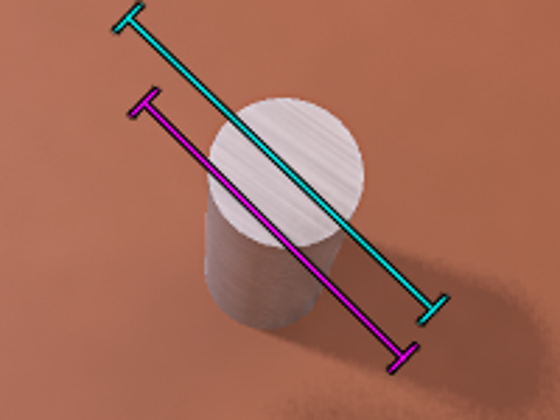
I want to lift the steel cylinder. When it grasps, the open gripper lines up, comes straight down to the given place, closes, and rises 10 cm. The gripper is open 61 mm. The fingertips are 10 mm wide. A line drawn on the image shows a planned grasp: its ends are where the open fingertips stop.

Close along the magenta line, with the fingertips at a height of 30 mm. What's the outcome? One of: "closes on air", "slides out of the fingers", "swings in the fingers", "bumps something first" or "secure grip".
secure grip
